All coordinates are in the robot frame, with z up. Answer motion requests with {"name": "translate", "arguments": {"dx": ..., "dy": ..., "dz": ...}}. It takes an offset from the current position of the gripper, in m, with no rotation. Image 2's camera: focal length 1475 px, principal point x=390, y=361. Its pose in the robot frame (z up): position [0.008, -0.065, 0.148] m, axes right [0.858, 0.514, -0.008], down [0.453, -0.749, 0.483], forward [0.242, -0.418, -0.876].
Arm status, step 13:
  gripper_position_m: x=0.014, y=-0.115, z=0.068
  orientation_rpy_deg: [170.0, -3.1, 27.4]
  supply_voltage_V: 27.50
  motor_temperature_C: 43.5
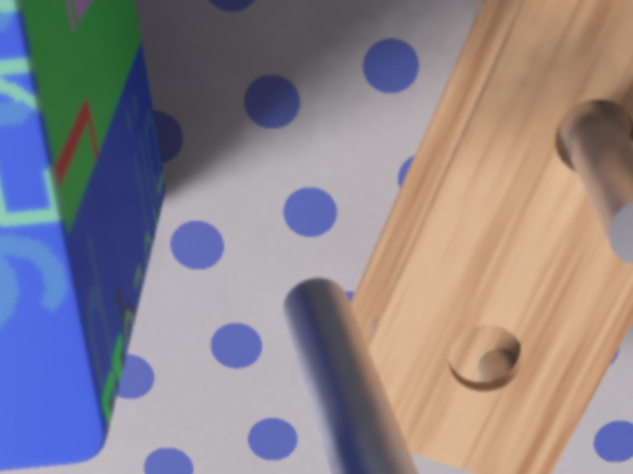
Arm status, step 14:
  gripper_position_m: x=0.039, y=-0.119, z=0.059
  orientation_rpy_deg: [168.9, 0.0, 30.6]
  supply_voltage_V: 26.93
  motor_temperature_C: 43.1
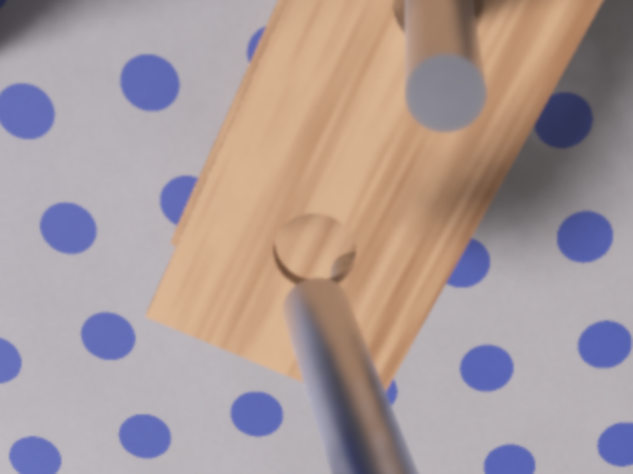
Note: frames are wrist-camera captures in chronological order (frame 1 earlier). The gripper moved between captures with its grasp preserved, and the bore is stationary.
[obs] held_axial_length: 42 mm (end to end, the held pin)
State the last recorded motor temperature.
43.1 C
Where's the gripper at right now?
x=0.039, y=-0.119, z=0.059
